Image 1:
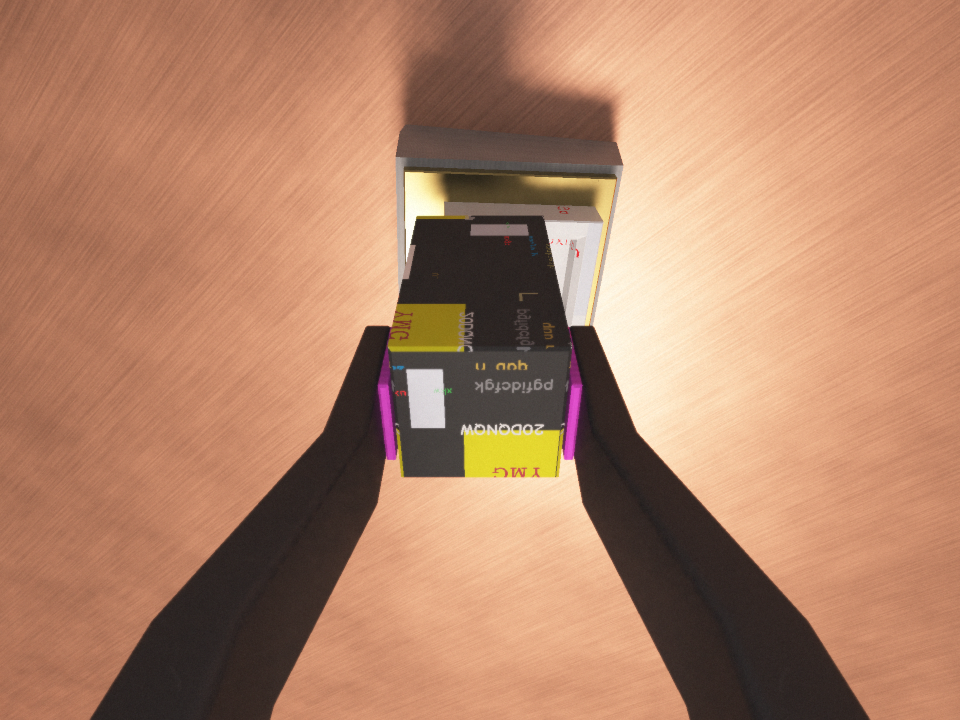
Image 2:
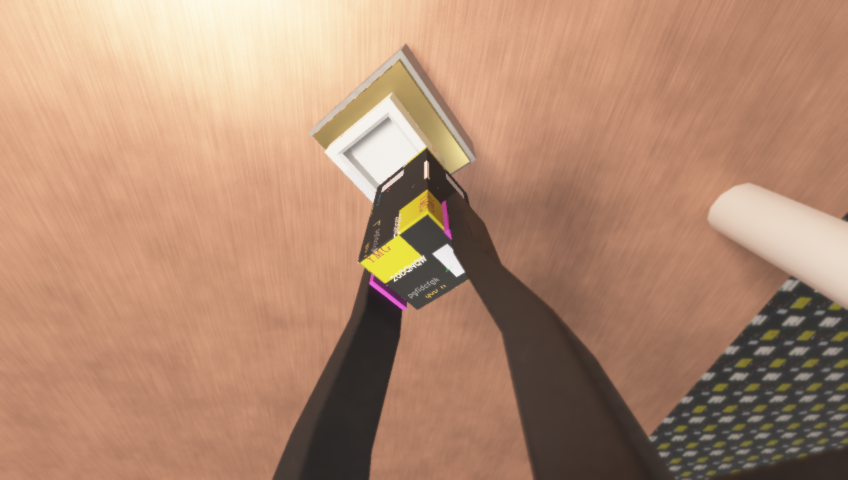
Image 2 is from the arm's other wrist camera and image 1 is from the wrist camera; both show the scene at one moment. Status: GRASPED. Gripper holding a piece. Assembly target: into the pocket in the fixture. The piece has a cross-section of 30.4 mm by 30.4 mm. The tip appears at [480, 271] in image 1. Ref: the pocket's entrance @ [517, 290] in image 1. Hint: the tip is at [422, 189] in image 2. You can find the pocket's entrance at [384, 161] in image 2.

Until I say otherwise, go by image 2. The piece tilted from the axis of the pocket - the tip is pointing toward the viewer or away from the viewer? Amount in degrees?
Away, 3°
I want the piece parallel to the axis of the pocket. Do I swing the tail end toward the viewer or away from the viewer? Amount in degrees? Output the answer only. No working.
Away, 3°
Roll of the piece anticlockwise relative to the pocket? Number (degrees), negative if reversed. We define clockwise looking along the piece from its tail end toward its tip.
3
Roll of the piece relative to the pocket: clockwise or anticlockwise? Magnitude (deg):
Anticlockwise, 3°
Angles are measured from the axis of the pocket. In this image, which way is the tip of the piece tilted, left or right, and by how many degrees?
Left, 2 degrees
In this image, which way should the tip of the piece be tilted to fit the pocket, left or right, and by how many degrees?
Right, 2 degrees
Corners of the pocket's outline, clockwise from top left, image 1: [466, 239], [578, 242], [563, 336], [462, 335]
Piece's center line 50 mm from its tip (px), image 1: [480, 393]
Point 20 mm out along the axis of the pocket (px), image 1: [526, 326]
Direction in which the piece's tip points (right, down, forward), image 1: [0.00, -0.58, 0.82]
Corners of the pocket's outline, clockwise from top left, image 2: [341, 155], [388, 117], [427, 168], [382, 198]
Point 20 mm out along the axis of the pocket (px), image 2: [378, 179]
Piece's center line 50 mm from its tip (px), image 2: [422, 253]
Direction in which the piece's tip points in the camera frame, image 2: [0.00, -0.58, 0.82]
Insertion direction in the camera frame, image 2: [0.05, -0.61, 0.79]
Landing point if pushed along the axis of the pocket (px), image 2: [424, 171]
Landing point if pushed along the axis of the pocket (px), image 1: [475, 238]
